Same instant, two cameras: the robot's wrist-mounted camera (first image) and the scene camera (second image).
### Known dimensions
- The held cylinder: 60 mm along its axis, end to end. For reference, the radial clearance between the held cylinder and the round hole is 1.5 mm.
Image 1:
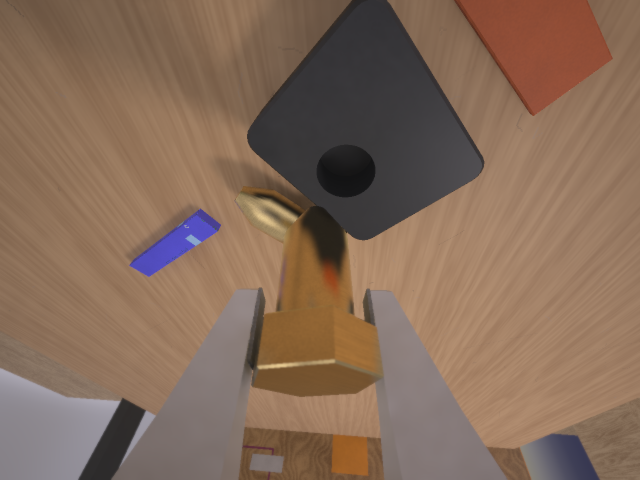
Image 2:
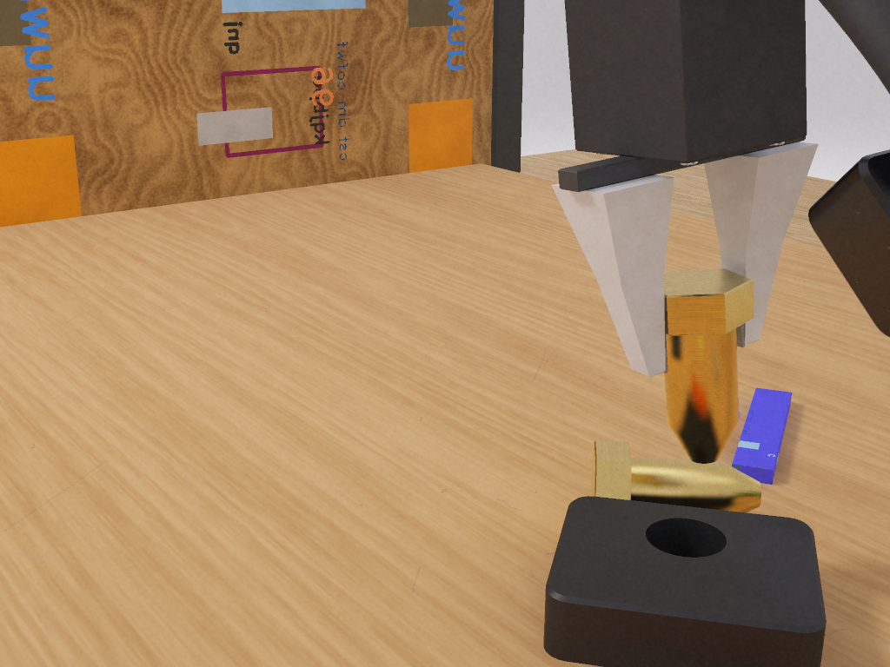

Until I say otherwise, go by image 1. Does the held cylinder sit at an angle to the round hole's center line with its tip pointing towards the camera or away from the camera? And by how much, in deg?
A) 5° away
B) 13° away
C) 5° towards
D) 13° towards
C
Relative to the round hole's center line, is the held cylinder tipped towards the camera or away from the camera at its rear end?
Away
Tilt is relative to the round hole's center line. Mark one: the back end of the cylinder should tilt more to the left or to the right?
left
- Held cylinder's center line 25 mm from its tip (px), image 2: [701, 386]
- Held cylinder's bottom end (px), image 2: [704, 457]
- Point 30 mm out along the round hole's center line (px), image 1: [344, 215]
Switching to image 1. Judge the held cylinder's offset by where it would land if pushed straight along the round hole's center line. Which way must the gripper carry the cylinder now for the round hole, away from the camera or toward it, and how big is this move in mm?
Toward the camera, 5.8 mm.
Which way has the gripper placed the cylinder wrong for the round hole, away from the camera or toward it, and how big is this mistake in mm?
Away from the camera, 5.8 mm.
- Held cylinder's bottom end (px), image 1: [316, 214]
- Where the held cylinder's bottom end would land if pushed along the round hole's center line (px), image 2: [698, 521]
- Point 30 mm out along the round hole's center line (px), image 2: [692, 453]
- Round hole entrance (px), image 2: [685, 537]
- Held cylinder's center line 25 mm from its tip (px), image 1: [315, 266]
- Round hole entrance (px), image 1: [345, 173]
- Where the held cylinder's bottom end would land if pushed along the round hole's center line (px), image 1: [320, 182]
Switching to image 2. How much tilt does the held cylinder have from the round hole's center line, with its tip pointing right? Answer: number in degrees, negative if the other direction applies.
+7
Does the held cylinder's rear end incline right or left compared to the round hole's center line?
Left
